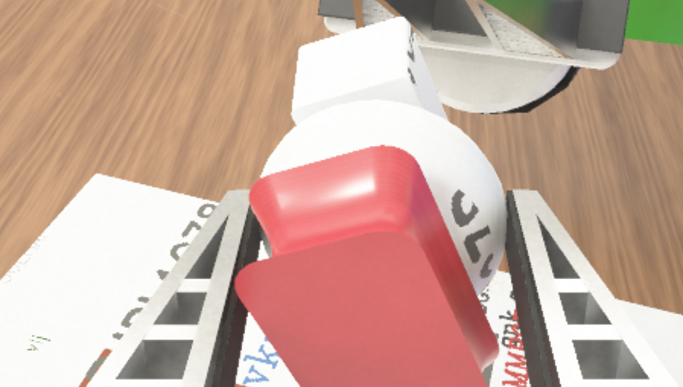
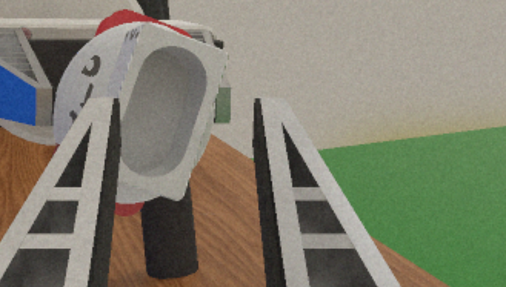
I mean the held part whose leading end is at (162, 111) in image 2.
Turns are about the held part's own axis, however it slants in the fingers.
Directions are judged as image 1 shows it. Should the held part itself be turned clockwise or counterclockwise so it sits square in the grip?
Clockwise
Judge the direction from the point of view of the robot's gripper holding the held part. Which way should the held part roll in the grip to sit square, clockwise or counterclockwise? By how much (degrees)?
Clockwise, 20°
